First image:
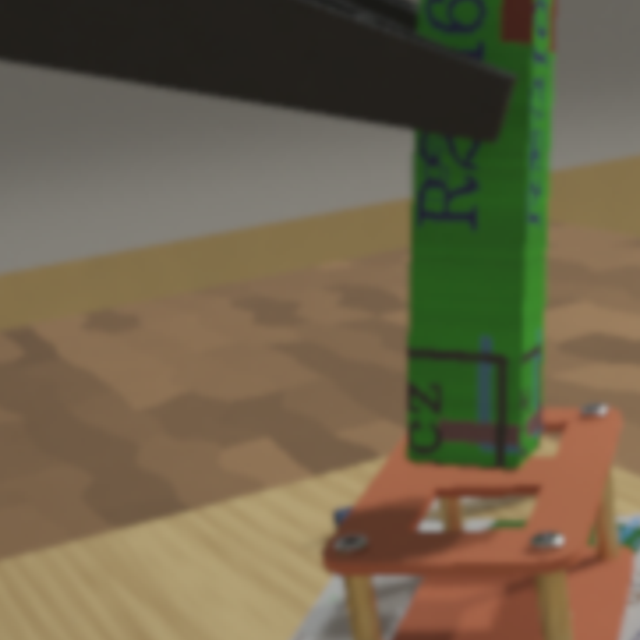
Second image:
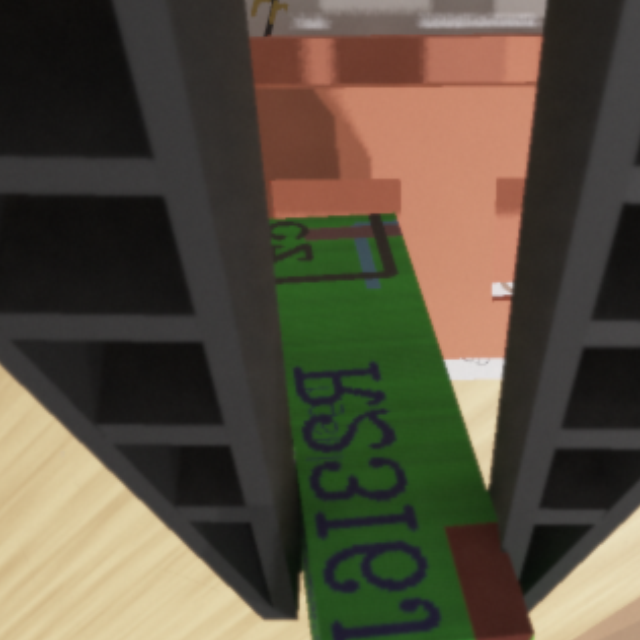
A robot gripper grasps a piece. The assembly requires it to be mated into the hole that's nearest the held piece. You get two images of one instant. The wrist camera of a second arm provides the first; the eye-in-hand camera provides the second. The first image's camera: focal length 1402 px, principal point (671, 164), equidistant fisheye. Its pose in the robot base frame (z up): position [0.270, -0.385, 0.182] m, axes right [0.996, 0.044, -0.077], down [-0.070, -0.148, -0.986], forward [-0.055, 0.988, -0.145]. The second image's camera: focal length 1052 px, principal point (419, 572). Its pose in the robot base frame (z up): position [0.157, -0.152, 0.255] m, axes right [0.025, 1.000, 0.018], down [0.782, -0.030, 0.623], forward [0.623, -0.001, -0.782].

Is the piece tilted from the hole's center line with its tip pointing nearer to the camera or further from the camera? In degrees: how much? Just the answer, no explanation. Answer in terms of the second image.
nearer, 5°
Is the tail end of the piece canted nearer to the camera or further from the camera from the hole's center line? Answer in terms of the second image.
further
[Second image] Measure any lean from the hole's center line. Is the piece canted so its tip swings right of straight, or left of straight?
Left
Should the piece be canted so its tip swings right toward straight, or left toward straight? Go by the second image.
Right
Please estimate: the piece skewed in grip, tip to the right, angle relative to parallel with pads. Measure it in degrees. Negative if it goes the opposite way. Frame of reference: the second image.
-9
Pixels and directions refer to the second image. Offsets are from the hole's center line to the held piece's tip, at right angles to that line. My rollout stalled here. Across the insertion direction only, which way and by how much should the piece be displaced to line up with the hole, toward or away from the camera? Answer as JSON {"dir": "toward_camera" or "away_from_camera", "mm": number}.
{"dir": "toward_camera", "mm": 1.1}
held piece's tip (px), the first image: (475, 457)
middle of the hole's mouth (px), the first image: (477, 507)
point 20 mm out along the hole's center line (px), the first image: (463, 397)
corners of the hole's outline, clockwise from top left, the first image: (434, 487), (542, 484), (524, 528), (408, 530)
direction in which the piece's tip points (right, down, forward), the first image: [-0.04, 1.00, 0.00]
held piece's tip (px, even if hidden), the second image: (331, 273)
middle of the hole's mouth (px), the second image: (338, 243)
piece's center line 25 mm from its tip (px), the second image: (351, 365)
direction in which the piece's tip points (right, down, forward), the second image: [-0.17, -0.69, 0.70]
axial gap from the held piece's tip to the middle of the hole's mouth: 9.5 mm
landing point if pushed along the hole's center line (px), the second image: (333, 249)
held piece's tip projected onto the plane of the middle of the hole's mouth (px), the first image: (481, 508)
